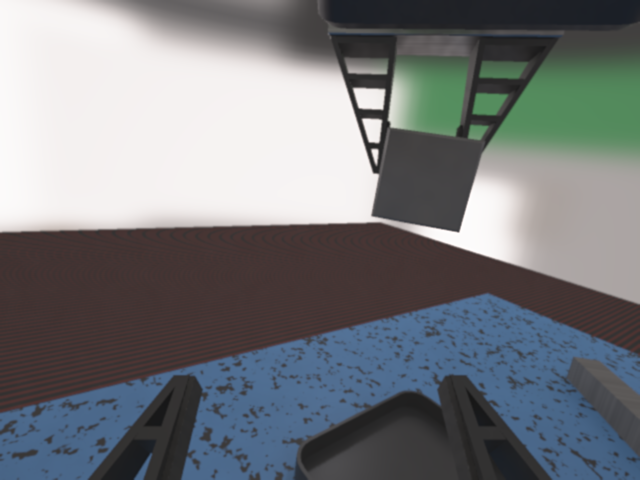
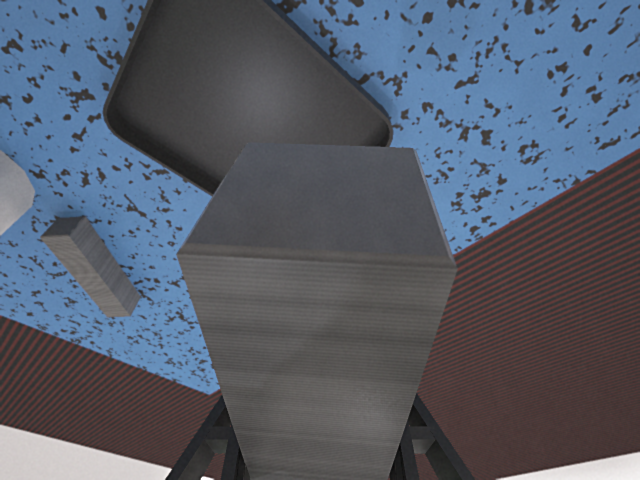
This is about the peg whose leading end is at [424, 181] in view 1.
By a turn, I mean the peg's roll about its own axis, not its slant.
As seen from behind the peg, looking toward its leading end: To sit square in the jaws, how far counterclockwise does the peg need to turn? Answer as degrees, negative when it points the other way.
-4.4
